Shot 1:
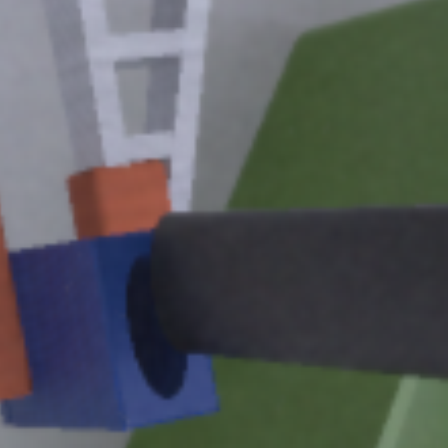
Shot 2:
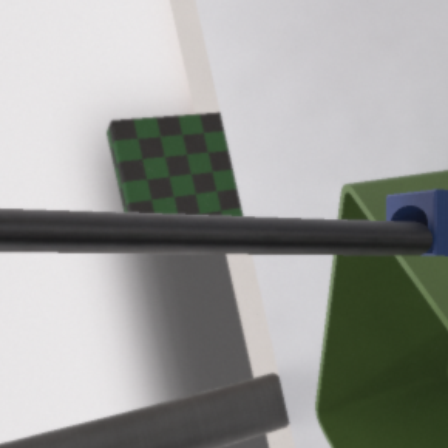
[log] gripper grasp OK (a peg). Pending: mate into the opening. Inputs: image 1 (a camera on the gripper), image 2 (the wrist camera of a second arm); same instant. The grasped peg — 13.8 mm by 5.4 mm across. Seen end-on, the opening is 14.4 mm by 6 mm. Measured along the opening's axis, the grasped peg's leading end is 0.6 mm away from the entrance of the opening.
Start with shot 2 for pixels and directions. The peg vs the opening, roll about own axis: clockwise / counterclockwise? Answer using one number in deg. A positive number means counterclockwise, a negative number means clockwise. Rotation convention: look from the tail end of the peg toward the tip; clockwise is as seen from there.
-1
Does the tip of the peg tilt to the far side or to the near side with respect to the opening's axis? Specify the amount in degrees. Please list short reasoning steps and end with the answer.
If it were straight, the peg would be seen about 64° from end-on
It's seen about 68° from end-on
Its tail end leans 68 - 64 = 4° to the far side, so its tip points to the near side
Answer: Near side, 4°
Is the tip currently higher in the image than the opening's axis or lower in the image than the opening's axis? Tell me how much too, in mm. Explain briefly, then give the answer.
Tip at [415, 238], opening at [408, 223]
Gap along the axis ≈ 0.6 mm
Pushed straight in, it lands at [418, 239]
Its miss has a component of 15.2 px toward the bottom of the picture
Scale that way ≈ 6.15 px/mm
Offset = 15.2 / 6.15 = 2.5 mm
Answer: Lower, 2.5 mm
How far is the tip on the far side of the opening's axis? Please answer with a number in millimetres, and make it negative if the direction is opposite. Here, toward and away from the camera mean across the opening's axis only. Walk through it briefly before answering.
Shot 2: tip at [415, 238], opening at [408, 223]
Shot 1: tip at [177, 283], opening at [157, 326]
Let g be the gap along the axis, d the offset away from shot 2's camera, and s the offset downward in shot 2
s ≈ 2.5 mm
In shot 2 it looks -1.1 mm out along the axis: 0.9 g + 0.43 d = -1.1
In shot 1 it looks -4.0 mm across the axis (down is positive): 1.0 d - 0.09 s = -4.0
Solving: g = 0.6 mm, d = -3.8 mm
Answer: -3.8
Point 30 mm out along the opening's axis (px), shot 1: [303, 316]
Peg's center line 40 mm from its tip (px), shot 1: [388, 291]
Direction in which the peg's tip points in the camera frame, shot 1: [-0.58, -0.05, 0.81]
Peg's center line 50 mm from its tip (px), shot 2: [41, 231]
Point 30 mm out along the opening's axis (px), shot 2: [214, 217]
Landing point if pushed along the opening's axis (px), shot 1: [174, 283]
